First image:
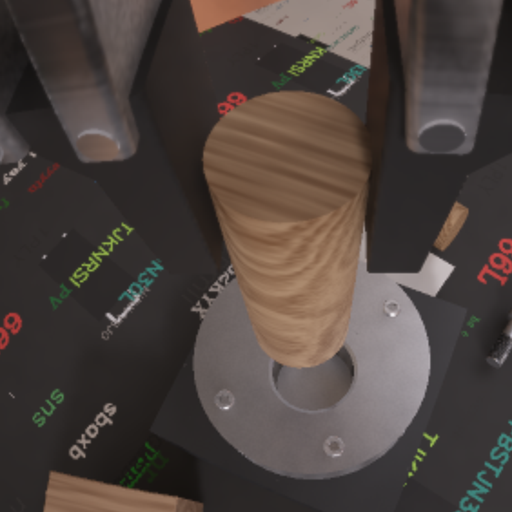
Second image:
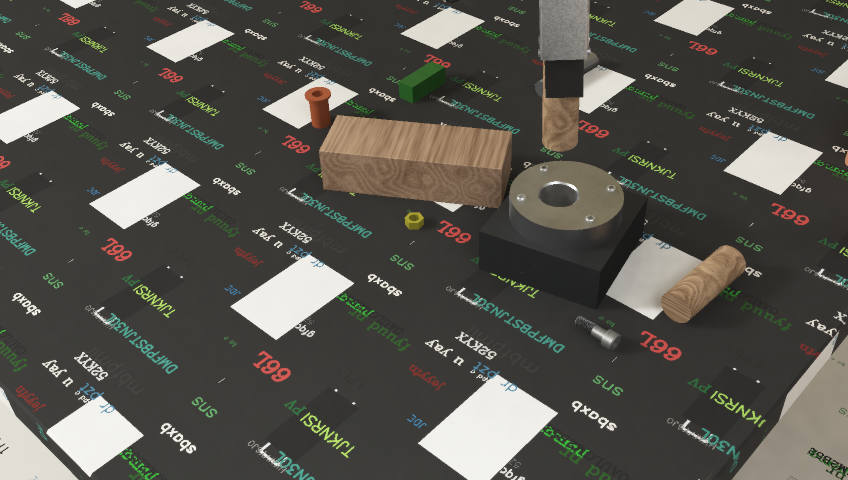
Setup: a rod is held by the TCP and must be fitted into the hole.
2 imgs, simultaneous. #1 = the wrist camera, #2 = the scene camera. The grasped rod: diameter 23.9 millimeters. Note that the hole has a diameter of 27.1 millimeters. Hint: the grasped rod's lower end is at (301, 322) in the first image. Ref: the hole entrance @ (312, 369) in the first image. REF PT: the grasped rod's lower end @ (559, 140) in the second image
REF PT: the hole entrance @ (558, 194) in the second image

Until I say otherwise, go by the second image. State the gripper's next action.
Move the rod 2 mm right and 1 mm toward the camera. Then push it straight in.
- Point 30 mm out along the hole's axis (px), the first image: (308, 337)
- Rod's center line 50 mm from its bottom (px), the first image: (292, 214)
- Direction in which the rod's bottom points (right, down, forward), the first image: [-0.05, 0.42, 0.91]
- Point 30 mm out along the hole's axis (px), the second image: (561, 159)
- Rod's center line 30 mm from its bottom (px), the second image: (560, 103)
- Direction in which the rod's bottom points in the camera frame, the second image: [0.07, 0.74, 0.66]
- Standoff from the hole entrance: 45 mm
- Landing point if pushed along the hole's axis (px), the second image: (556, 193)
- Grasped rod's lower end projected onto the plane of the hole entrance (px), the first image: (309, 374)
